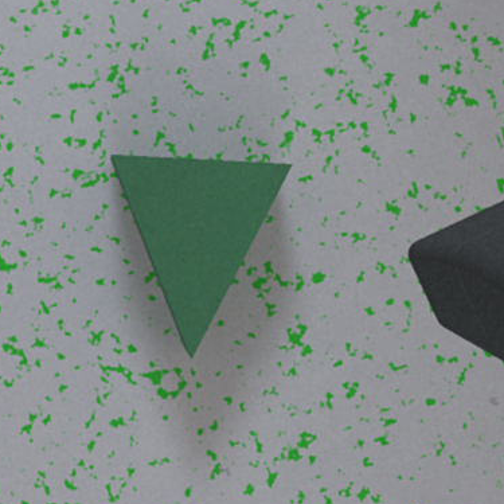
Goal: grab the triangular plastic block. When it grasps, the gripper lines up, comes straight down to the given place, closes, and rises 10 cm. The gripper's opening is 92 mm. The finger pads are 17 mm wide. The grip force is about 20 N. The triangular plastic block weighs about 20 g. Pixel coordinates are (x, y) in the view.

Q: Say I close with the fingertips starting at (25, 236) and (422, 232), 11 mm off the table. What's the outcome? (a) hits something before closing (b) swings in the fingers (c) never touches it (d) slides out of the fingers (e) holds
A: e
